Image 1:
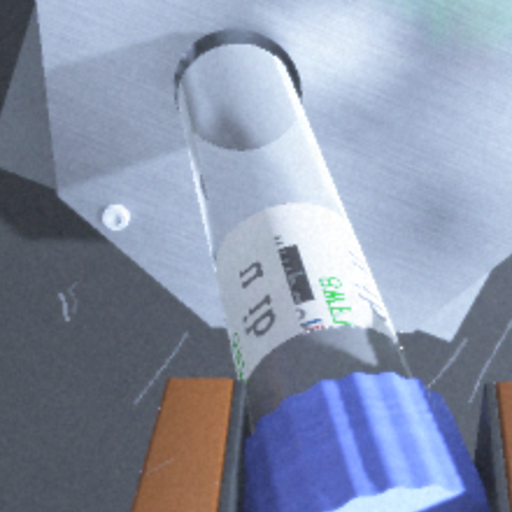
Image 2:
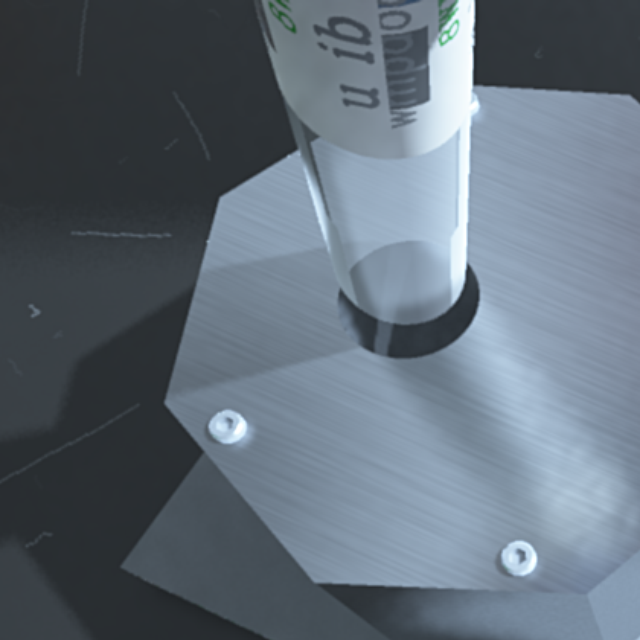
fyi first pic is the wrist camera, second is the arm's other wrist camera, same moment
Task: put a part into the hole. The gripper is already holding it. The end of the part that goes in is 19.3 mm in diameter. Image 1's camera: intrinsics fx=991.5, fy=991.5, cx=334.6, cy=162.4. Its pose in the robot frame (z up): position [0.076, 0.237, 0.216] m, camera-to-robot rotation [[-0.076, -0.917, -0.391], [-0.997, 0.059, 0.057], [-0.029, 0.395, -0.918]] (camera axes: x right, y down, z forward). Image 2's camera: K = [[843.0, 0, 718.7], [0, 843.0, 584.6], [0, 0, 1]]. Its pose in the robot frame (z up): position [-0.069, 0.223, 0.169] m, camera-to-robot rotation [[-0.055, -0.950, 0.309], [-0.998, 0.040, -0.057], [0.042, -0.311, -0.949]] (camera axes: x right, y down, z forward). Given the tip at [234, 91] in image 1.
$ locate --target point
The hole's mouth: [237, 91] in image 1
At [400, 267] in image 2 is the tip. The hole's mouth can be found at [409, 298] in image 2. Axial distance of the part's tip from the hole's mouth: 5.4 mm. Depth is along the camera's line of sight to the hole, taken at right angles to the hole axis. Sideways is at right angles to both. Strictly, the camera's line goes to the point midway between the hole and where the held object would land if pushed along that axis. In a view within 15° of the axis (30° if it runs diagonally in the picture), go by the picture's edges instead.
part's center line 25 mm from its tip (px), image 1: [260, 175]
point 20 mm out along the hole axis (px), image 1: [222, 132]
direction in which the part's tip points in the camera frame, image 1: [-0.24, -0.56, 0.80]
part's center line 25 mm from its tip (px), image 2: [389, 178]
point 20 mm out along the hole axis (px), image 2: [365, 207]
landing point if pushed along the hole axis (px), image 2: [411, 289]
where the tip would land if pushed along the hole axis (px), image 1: [237, 81]
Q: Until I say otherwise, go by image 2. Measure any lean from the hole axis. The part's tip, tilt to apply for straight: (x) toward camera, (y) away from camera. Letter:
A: x
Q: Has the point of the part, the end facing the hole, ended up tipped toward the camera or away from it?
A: Away from it
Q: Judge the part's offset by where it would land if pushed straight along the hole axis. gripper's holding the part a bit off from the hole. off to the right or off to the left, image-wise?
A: to the right
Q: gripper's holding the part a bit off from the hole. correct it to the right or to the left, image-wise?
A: to the left
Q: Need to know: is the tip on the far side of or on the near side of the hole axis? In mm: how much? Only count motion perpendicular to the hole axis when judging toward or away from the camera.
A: 1.5 mm to the far side
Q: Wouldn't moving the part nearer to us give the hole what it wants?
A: Yes
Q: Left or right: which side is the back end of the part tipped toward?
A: Right
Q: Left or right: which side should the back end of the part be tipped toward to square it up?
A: Left
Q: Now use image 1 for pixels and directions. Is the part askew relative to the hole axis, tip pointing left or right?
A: left
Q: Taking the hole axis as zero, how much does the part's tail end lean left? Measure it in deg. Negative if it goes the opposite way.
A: -19
